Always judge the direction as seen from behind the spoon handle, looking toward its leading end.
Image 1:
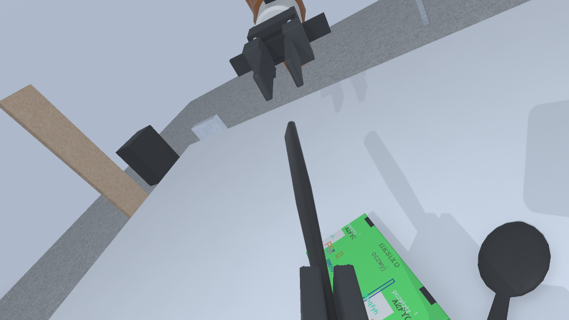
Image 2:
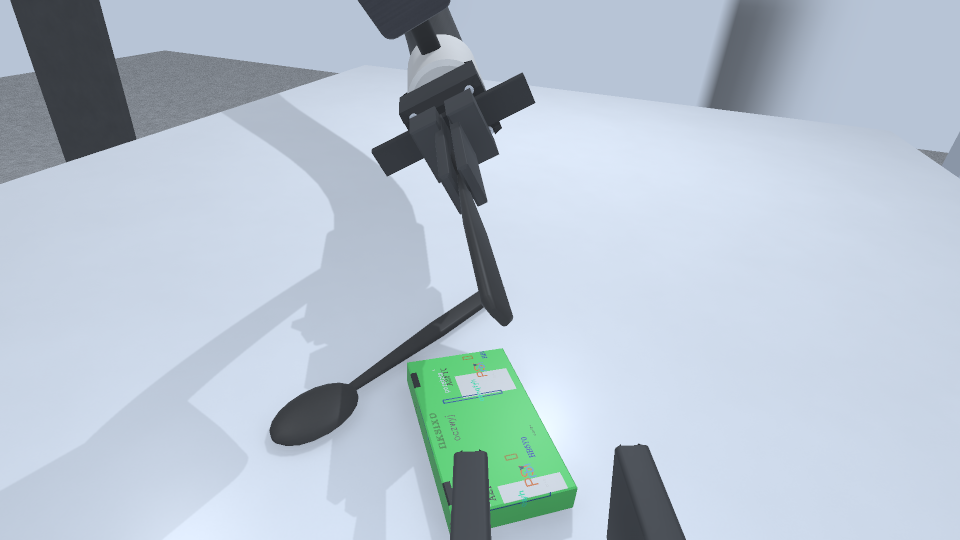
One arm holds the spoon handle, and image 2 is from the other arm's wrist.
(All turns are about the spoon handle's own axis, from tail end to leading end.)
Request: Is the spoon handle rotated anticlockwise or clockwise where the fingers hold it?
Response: clockwise

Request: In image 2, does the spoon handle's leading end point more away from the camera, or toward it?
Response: toward
